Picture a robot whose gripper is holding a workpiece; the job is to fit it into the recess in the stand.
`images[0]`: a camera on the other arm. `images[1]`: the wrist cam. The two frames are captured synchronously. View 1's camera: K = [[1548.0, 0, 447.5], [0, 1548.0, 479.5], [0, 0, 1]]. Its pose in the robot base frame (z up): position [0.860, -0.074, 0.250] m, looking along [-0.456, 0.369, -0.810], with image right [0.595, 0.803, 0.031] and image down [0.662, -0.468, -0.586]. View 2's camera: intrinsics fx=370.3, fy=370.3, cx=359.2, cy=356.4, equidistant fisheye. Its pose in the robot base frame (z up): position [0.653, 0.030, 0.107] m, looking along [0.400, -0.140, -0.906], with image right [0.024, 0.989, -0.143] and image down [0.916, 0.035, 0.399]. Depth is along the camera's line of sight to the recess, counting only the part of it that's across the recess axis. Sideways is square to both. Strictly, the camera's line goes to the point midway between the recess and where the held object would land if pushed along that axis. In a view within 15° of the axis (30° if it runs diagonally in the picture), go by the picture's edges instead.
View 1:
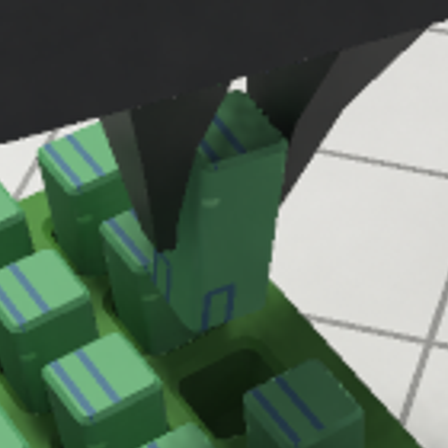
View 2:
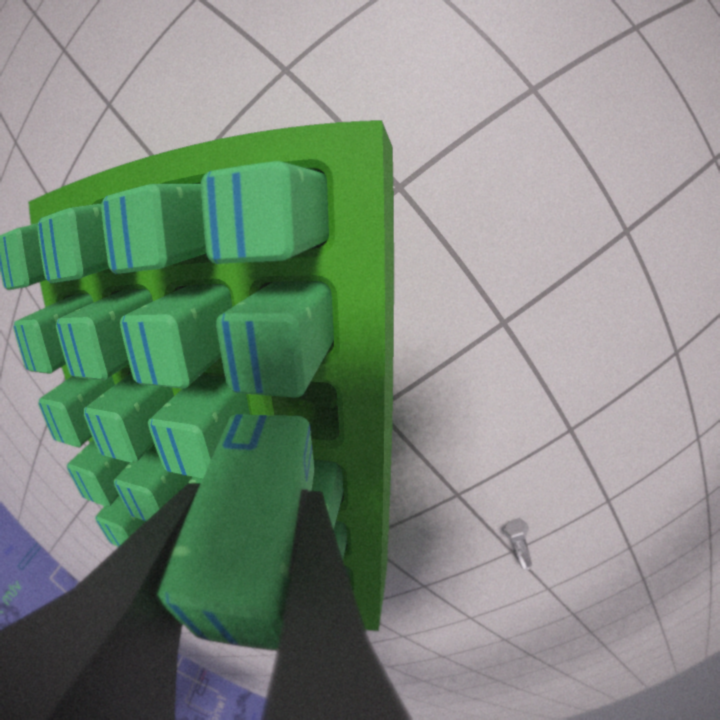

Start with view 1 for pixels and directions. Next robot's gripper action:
Tilt the workpiece's tail end 9° to the left, pivoting on its leading end. Move the workpiece 2 mm to the right and 5 mm nearer to the camera. Then guide it straight in.
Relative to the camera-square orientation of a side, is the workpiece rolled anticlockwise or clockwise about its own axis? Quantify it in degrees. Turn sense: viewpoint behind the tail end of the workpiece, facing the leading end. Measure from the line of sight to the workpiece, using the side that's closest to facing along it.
anticlockwise, 34°
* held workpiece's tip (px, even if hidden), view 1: (208, 293)
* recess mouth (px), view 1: (234, 387)
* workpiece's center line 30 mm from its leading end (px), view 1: (221, 160)
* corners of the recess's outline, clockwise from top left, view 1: (170, 378), (249, 338), (299, 396), (219, 438)
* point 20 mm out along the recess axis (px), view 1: (224, 311)
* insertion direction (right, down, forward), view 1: [-0.03, 0.59, 0.81]
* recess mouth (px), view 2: (303, 414)
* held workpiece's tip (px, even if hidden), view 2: (273, 443)
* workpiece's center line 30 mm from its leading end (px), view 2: (237, 585)
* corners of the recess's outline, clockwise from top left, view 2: (266, 382), (334, 386), (338, 445), (275, 439)
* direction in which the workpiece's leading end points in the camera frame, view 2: [0.00, -0.47, 0.88]
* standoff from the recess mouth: 19 mm
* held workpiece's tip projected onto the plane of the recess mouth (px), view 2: (301, 394)
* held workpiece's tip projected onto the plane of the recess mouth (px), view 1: (218, 367)
